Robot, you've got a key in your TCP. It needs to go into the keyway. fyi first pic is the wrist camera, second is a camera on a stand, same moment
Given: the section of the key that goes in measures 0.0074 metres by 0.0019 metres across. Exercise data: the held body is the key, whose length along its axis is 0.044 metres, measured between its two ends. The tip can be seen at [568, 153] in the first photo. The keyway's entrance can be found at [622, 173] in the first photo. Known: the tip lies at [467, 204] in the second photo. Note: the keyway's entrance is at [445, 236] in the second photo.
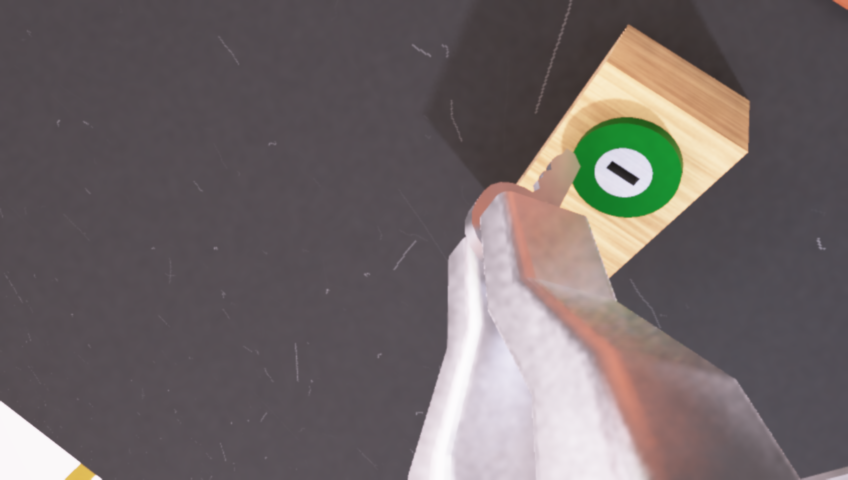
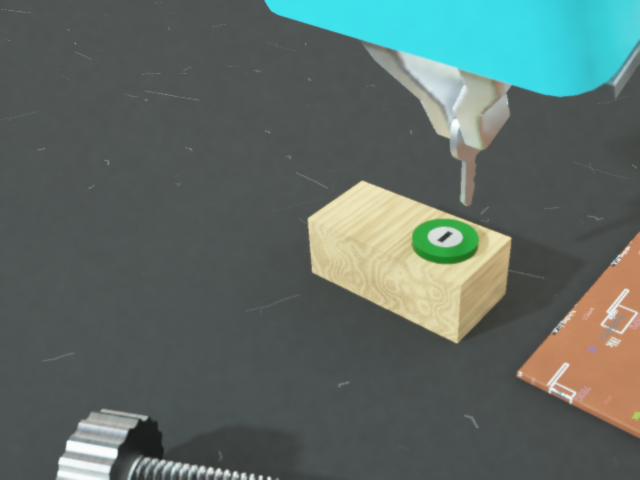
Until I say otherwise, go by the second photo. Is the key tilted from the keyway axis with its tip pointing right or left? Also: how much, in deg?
right, 1 degree

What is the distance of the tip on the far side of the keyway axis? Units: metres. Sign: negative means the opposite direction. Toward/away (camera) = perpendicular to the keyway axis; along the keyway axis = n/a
+0.012

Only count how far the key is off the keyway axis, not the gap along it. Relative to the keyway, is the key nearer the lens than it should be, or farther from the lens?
Farther
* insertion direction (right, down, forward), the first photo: [0.44, -0.58, 0.69]
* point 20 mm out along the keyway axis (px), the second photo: [447, 193]
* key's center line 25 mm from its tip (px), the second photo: [470, 148]
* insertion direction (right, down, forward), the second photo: [0.06, 0.81, 0.58]
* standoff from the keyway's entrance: 0.008 m
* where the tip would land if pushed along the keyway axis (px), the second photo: [466, 221]
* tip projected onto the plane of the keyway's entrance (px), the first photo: [576, 138]
